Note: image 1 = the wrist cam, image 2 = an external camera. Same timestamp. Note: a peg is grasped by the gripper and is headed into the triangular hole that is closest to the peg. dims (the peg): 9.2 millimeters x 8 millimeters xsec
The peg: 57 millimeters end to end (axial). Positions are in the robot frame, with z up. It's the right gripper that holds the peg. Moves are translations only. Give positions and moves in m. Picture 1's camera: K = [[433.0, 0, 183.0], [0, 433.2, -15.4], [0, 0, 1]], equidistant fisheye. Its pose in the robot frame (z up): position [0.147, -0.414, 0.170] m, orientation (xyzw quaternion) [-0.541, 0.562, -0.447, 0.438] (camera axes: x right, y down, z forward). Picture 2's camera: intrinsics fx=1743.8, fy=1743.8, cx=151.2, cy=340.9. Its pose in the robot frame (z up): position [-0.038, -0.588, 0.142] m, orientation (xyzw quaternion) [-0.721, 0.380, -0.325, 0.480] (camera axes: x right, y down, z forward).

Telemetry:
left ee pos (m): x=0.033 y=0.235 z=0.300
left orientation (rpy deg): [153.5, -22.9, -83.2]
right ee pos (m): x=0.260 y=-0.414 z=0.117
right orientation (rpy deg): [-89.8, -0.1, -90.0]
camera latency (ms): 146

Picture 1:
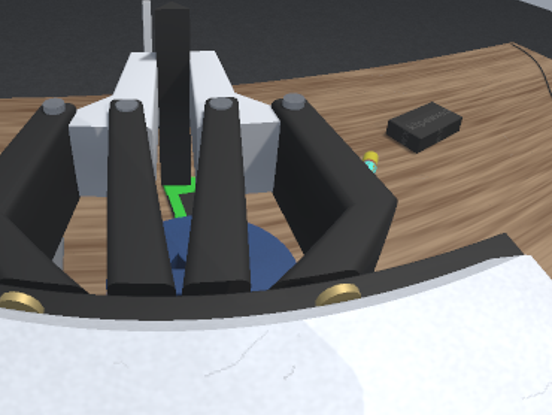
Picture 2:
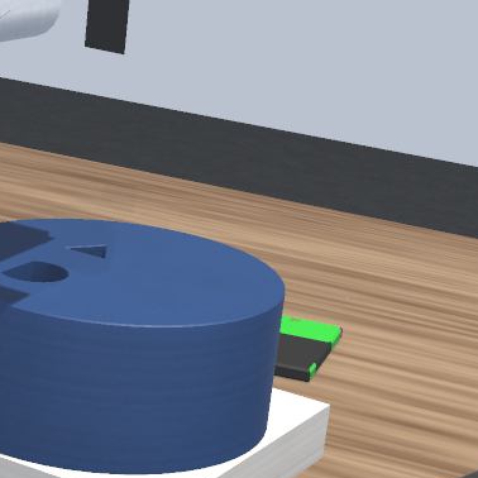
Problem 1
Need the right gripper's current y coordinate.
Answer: -0.414
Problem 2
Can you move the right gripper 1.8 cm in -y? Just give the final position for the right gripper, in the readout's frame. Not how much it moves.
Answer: x=0.260 y=-0.432 z=0.117
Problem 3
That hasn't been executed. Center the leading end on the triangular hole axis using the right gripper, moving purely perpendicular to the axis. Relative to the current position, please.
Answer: x=0.000 y=0.000 z=0.000
